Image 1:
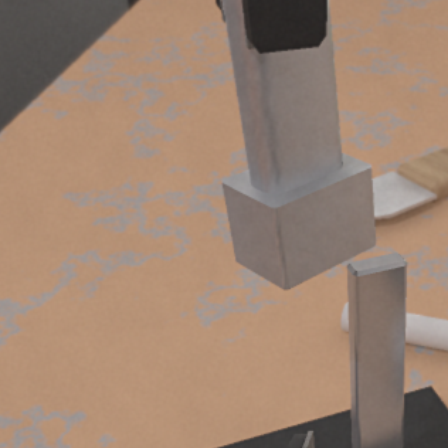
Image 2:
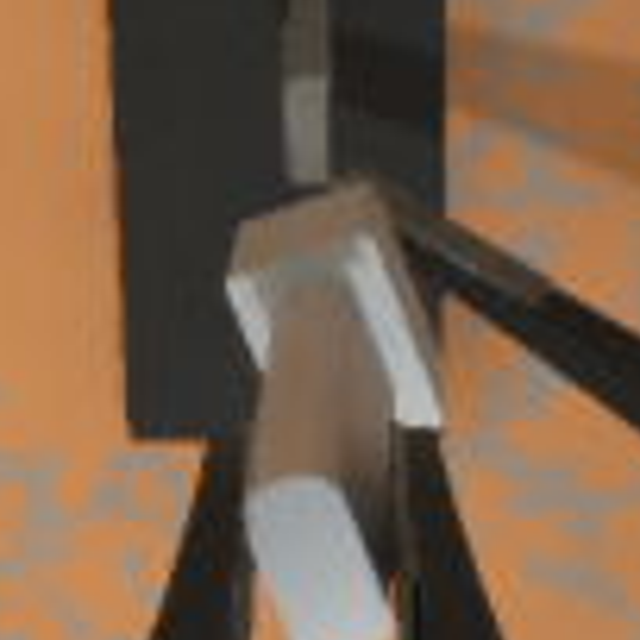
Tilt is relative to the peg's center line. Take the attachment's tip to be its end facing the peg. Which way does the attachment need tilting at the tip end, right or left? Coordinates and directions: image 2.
Left

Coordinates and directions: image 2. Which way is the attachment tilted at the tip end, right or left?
Right

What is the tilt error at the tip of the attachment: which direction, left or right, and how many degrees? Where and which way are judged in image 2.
Right, 3°

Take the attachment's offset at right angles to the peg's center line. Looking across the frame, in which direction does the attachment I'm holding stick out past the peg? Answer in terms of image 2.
To the right.

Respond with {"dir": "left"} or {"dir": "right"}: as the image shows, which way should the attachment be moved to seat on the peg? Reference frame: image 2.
{"dir": "left"}

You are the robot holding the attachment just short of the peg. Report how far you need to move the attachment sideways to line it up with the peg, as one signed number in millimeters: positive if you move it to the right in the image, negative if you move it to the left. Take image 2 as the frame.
-3.1 mm

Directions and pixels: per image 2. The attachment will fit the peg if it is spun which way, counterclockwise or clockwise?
clockwise

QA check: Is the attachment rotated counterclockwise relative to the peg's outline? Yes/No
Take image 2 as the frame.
Yes

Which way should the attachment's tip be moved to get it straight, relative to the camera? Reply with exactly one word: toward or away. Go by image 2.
away

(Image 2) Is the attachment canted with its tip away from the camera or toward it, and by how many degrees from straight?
Tip toward the camera, 2°

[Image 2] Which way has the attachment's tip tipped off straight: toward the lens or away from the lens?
Toward the lens, by 2°.

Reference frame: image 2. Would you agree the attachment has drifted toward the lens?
No

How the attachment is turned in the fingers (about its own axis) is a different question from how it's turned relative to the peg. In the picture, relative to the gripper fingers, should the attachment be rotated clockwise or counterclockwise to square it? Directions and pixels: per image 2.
It should be rotated clockwise.

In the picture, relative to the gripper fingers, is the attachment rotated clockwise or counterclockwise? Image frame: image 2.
It's rotated counterclockwise.

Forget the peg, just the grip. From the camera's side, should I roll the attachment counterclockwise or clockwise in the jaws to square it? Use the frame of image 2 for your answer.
clockwise
